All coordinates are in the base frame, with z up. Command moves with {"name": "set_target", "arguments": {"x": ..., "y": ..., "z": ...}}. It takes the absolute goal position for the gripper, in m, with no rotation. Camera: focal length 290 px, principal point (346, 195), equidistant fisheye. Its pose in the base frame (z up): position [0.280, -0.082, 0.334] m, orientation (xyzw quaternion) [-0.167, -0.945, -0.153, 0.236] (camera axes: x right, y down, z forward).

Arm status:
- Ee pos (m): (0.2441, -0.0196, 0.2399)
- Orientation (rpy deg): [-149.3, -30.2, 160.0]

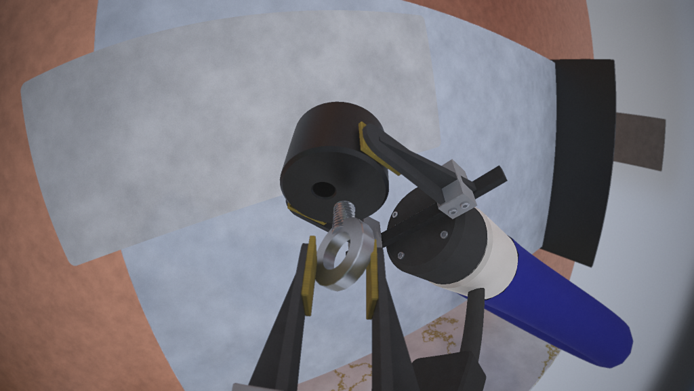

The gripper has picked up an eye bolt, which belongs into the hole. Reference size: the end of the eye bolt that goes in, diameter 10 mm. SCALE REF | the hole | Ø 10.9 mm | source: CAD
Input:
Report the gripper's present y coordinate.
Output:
-0.0196
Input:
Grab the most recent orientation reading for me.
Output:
[-149.3, -30.2, 160.0]
